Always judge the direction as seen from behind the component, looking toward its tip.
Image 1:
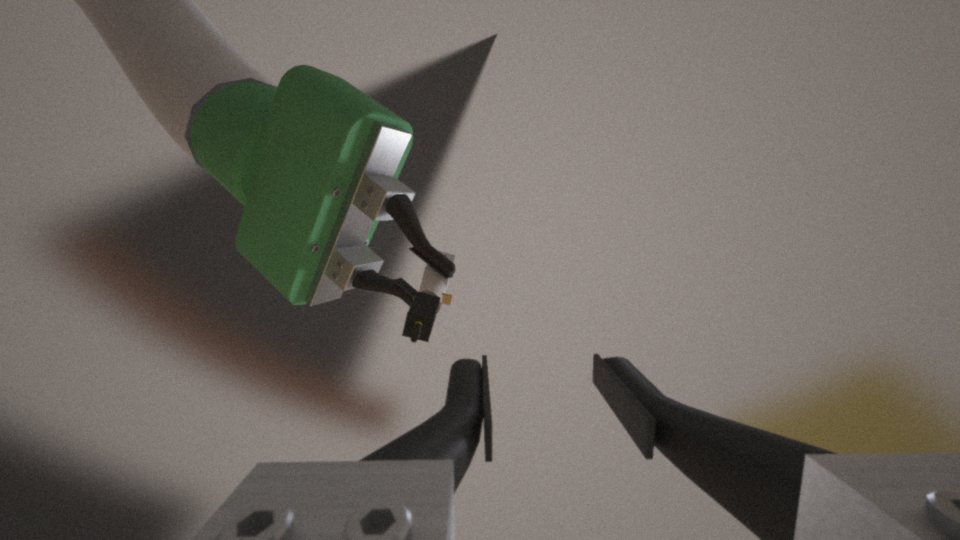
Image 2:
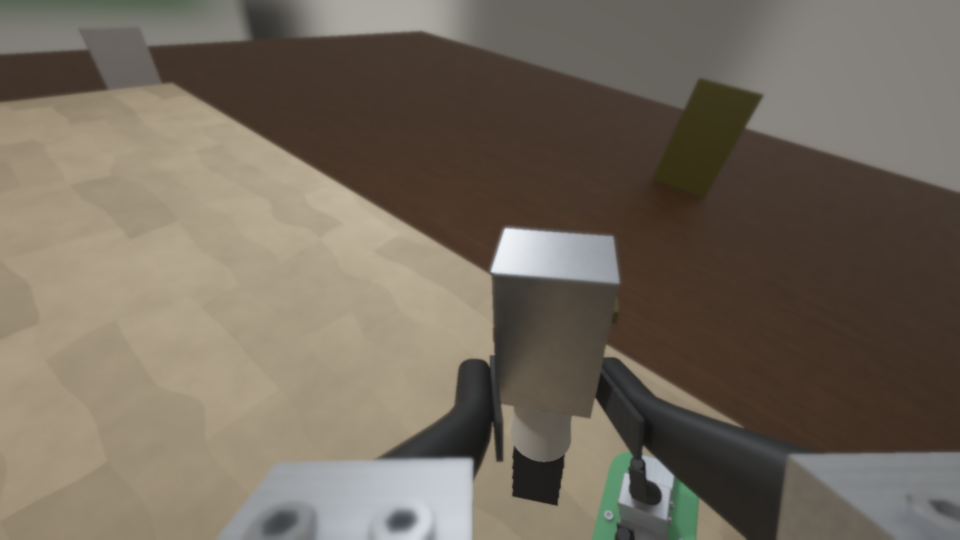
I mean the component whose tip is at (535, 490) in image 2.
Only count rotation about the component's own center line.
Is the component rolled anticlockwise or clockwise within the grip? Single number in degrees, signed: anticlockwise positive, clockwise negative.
-13
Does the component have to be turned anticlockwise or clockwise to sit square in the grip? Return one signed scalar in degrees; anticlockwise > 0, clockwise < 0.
13
